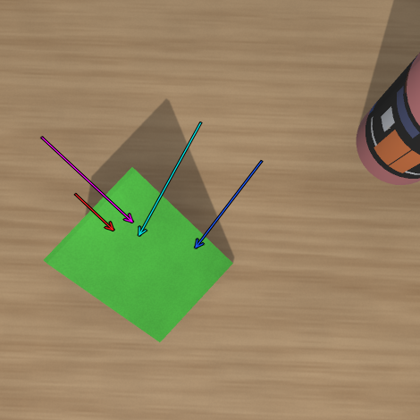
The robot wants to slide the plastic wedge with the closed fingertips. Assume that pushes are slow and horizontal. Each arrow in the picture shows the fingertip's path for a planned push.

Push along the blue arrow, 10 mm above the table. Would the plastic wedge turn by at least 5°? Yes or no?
Yes
